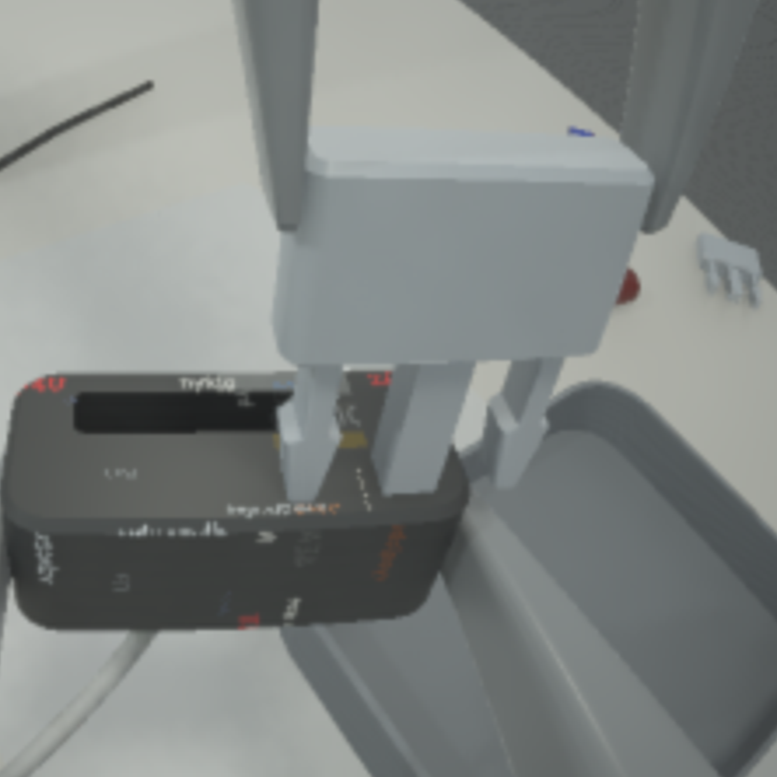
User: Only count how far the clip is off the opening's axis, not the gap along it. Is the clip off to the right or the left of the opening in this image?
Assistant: The right
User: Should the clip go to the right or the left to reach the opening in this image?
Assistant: The left
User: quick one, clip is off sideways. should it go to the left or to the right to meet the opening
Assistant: to the left
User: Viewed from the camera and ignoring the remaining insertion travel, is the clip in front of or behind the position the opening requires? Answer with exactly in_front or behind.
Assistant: in_front
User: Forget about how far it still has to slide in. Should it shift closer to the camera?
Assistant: No
